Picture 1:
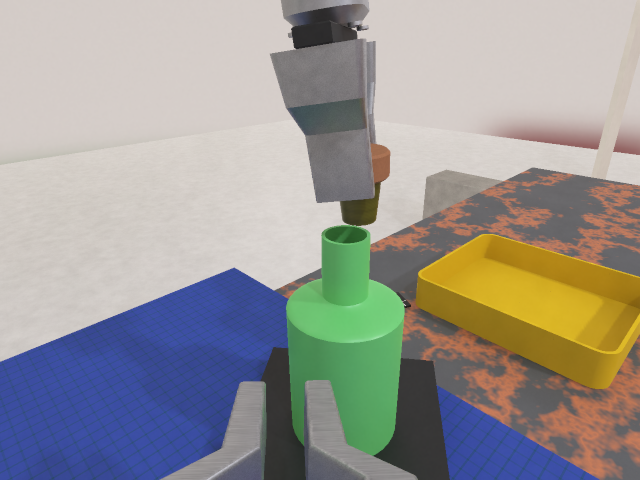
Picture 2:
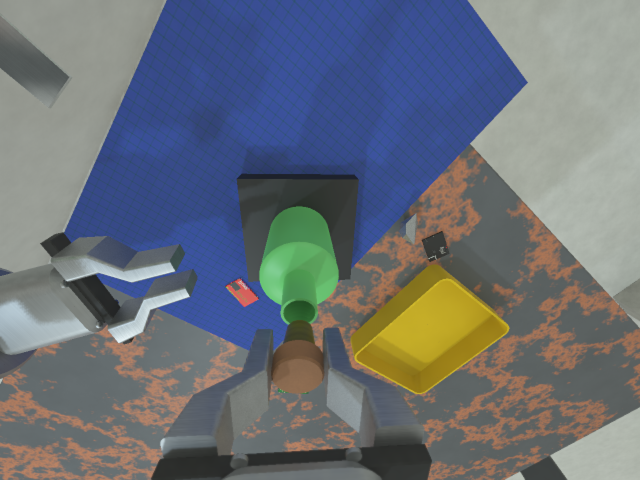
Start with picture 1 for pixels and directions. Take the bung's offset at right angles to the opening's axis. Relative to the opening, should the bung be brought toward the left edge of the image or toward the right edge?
It should be brought toward the left edge.
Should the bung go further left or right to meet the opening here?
left
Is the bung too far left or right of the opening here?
right
